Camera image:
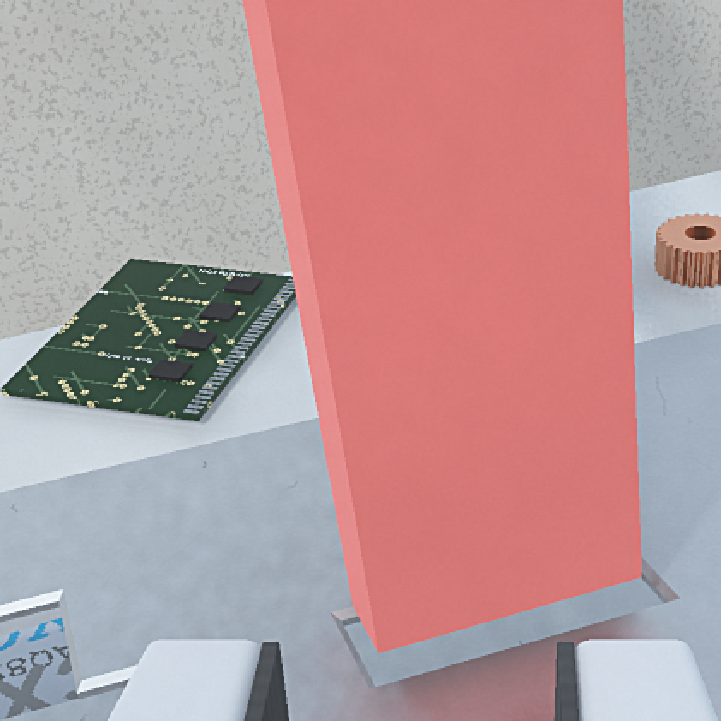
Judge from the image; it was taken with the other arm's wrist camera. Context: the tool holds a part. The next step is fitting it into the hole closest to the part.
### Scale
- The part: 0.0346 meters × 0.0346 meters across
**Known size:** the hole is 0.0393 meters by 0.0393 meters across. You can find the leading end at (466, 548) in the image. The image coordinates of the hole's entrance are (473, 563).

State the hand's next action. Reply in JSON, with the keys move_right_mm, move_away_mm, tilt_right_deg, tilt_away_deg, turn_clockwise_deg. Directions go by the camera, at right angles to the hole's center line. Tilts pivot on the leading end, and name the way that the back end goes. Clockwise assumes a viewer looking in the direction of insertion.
{"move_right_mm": 0.7, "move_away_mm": 2.2, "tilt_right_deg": 0, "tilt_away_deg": 0, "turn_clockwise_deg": 0}
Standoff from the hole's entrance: 4 mm
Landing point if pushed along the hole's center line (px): (468, 572)
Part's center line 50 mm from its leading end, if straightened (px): (422, 164)
